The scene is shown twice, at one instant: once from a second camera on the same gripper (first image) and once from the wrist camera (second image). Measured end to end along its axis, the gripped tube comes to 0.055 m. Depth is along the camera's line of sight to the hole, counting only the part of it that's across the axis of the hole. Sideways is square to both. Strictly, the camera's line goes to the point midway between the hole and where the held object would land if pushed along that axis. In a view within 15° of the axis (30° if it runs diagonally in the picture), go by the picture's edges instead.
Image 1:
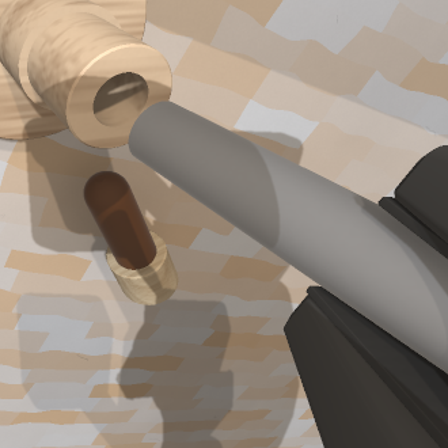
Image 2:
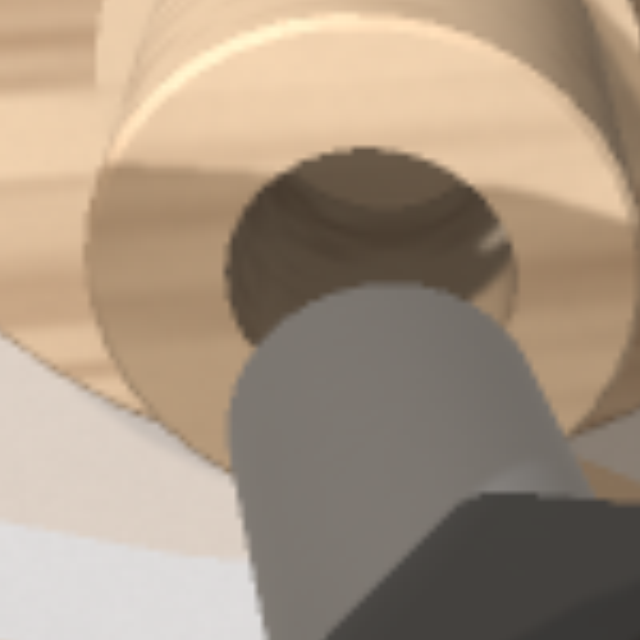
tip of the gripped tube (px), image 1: [155, 131]
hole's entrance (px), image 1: [120, 100]
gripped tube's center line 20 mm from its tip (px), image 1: [260, 193]
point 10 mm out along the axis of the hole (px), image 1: [150, 124]
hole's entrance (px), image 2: [373, 281]
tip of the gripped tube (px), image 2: [387, 426]
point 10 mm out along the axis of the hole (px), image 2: [370, 397]
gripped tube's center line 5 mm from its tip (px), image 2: [409, 488]
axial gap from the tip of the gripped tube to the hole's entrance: 11 mm
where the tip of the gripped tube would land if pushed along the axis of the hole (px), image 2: [390, 298]
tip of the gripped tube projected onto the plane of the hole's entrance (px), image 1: [122, 103]

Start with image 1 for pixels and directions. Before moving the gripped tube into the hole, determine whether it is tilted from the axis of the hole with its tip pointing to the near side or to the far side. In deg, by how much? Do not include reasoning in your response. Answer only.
5 degrees to the near side

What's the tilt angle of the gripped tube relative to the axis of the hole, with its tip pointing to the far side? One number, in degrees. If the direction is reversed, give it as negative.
-5

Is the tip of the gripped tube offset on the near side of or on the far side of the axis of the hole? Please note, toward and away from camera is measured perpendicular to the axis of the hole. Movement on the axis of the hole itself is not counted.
far side

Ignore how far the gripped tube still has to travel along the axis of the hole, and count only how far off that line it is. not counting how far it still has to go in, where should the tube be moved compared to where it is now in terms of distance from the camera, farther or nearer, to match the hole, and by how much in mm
nearer, 1 mm

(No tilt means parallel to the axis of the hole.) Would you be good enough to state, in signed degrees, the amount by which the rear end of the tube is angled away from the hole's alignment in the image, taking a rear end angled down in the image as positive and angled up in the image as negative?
-7°

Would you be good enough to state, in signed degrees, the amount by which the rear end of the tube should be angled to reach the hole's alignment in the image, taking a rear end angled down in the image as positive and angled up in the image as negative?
+7°
